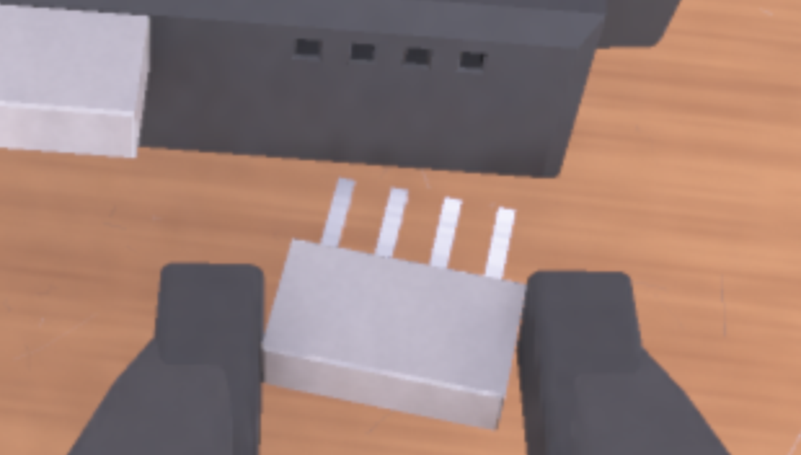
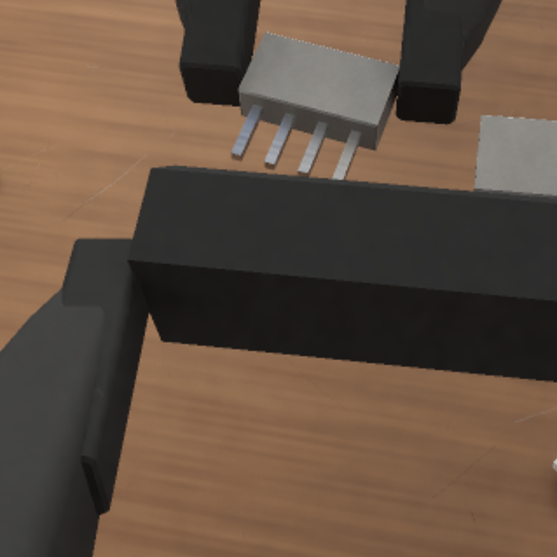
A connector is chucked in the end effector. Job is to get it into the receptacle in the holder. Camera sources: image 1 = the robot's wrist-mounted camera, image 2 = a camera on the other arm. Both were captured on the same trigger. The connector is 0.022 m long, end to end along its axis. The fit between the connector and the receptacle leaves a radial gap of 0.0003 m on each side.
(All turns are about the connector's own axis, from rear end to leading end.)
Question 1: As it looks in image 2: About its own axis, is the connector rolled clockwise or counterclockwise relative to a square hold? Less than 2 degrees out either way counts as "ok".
ok
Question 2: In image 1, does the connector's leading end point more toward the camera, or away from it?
away
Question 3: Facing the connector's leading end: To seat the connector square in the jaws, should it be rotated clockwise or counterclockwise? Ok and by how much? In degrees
0 degrees
